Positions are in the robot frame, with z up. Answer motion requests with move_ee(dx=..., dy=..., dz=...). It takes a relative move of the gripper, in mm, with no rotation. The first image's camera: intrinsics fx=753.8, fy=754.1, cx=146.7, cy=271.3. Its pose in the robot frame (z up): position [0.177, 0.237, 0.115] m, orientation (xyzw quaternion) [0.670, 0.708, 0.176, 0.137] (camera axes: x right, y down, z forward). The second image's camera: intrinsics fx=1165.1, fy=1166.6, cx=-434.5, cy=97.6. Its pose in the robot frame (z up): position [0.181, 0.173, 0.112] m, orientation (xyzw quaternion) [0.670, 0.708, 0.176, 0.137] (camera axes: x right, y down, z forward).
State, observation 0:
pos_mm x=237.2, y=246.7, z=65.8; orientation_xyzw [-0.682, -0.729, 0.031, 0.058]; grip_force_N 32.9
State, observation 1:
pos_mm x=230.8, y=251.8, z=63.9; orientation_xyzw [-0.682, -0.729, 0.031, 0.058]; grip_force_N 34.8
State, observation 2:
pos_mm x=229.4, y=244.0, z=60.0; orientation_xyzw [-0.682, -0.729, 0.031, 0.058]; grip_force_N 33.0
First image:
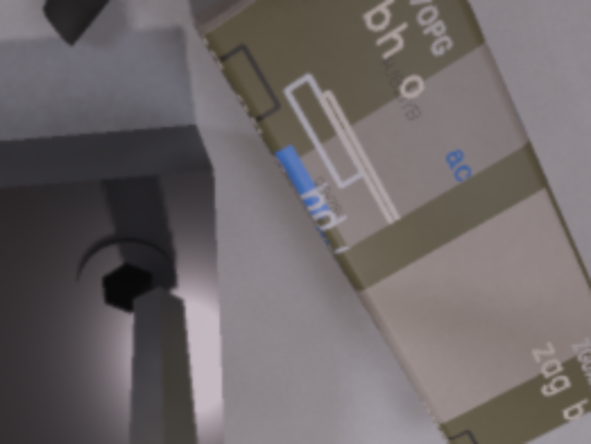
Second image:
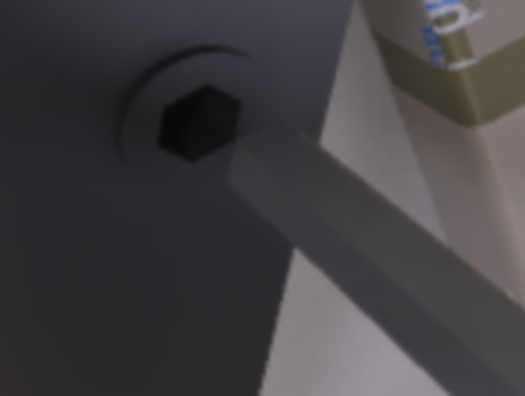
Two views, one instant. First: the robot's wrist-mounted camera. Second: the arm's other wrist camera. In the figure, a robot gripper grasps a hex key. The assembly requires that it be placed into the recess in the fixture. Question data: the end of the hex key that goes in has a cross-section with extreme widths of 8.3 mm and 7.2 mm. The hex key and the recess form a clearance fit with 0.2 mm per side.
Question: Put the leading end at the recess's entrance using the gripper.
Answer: move_ee(dx=-1.1, dy=-4.4, dz=-4.7)
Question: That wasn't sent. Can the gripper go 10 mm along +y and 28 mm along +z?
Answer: move_ee(dx=0.0, dy=10.0, dz=28.0)
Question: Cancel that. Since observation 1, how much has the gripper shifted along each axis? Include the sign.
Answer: x=-1.4, y=-7.8, z=-3.9
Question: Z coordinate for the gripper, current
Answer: 60.0
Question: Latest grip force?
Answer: 33.0 N
